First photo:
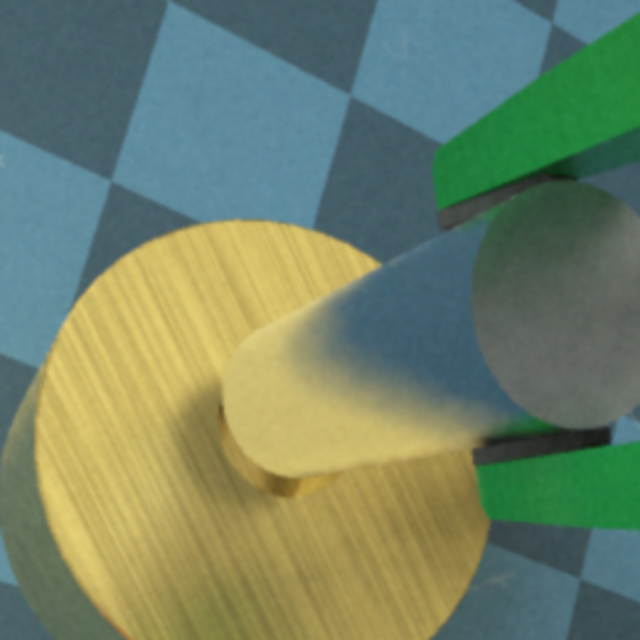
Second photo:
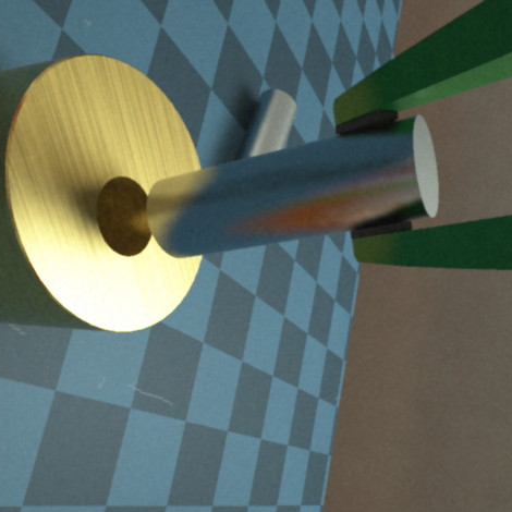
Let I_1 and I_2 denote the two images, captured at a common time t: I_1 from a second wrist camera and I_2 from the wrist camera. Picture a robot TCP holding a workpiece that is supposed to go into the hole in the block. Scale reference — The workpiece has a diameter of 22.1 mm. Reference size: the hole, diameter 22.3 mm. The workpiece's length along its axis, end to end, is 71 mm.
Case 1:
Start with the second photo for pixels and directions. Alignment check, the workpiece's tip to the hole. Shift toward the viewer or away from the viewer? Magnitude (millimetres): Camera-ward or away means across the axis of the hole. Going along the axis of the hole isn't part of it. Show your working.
The second photo: leading end at (174, 219), hole at (126, 217)
The first photo: leading end at (296, 400), hole at (287, 426)
Let g be the gap along the axis, d the offset away from the second photo's camera, and s the offset downward in the second photo
s ≈ 1.0 mm
In the second photo it looks 12.5 mm out along the axis: 0.73 g + 0.68 d = 12.5
In the first photo it looks 3.1 mm out along the axis: 0.41 g - 0.83 d + 0.38 s = 3.1
Solving: g = 13.8 mm, d = 3.5 mm
So: 3.5 mm toward
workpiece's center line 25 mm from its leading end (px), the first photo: (368, 376)
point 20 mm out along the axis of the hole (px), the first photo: (335, 393)
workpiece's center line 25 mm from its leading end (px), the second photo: (251, 203)
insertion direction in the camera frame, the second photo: [-0.91, -0.05, 0.41]
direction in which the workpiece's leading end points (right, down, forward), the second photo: [-0.90, 0.07, 0.43]
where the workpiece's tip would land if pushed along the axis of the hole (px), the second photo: (135, 220)
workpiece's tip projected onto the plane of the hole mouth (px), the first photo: (265, 423)
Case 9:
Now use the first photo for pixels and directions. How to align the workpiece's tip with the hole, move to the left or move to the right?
right
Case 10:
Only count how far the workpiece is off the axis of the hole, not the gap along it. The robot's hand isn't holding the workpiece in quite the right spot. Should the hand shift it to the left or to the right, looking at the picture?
It should shift it to the right.
